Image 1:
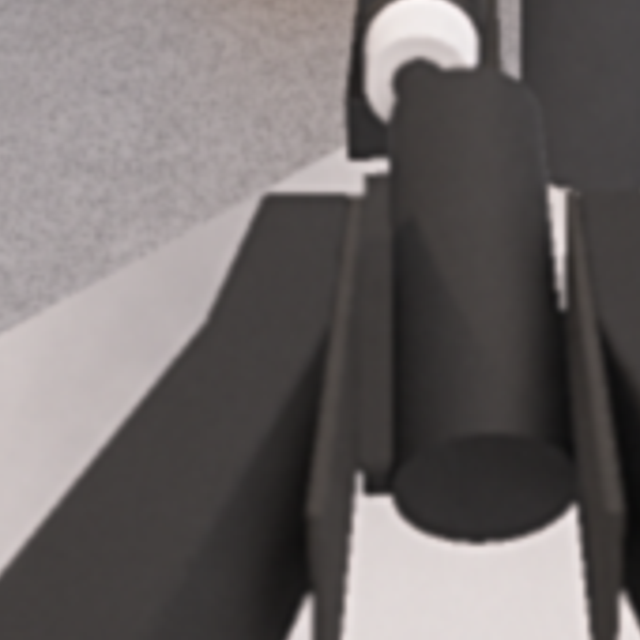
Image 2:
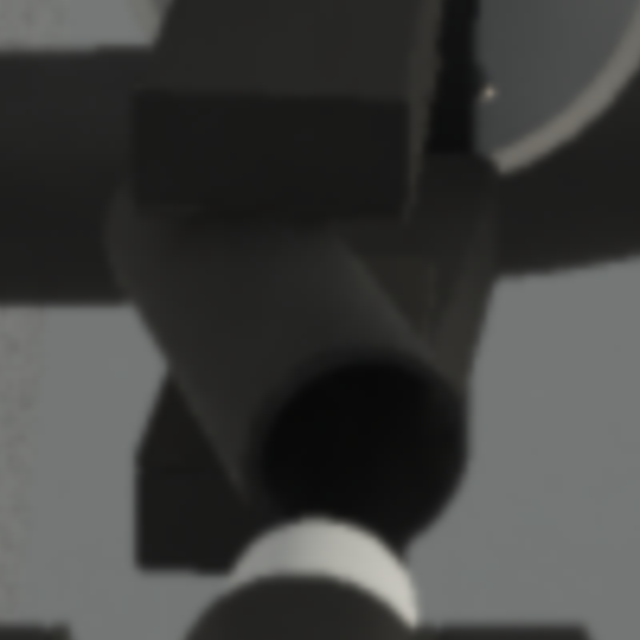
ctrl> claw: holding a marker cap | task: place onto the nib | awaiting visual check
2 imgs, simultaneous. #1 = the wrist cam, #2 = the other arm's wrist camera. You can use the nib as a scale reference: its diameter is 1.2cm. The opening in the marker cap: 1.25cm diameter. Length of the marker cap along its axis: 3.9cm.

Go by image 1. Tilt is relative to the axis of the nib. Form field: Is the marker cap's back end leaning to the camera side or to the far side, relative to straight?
The back end leans 20.9° to the far side.

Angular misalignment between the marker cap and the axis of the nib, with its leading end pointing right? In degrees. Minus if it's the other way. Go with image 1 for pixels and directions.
-2.8

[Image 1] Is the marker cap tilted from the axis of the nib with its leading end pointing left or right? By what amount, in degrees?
2.8° left

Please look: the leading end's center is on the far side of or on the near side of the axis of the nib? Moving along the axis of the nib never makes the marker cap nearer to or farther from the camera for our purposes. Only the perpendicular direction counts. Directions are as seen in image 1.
near side

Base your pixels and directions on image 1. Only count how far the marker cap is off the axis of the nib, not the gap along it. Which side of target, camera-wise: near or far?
Near.

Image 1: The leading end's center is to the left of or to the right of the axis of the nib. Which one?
right

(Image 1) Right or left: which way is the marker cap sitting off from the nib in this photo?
right
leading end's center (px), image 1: (464, 118)
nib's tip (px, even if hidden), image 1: (418, 110)
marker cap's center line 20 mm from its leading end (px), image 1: (474, 287)
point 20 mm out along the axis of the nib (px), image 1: (412, 206)
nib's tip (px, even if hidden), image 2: (329, 561)
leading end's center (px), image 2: (358, 455)
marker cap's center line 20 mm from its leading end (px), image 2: (272, 328)
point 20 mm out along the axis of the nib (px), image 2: (353, 428)
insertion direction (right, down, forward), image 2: [-0.11, 0.21, -0.97]
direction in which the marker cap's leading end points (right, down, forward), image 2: [0.25, 0.24, -0.94]
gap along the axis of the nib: 5.0 mm
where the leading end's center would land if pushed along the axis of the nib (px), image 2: (352, 490)
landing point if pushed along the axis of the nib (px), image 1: (464, 97)
